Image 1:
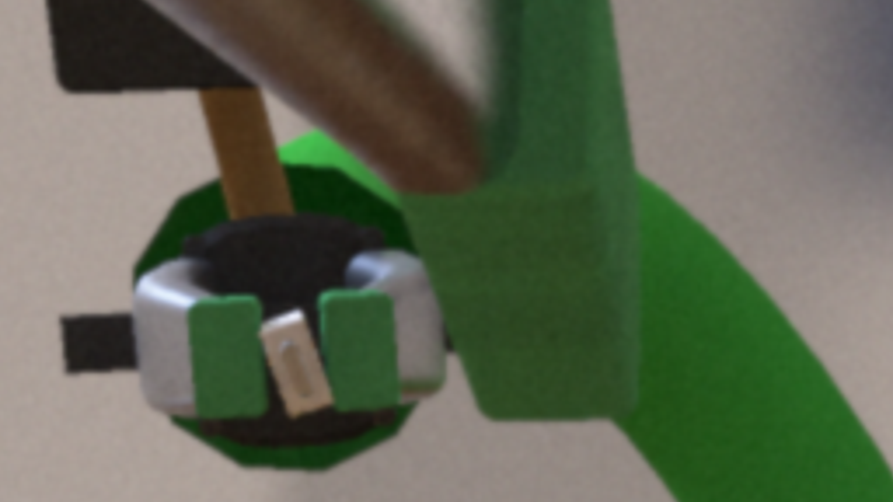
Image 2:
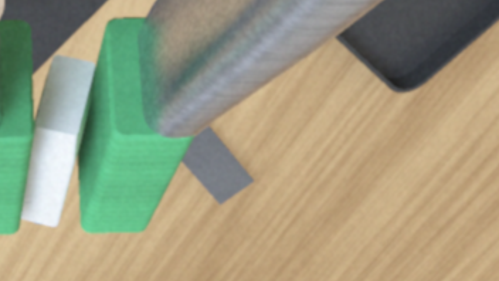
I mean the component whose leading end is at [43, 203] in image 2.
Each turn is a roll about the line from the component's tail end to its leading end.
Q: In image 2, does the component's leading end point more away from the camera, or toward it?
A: Away

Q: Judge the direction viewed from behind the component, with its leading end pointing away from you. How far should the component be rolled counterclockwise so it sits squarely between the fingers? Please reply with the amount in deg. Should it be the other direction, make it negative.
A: 16
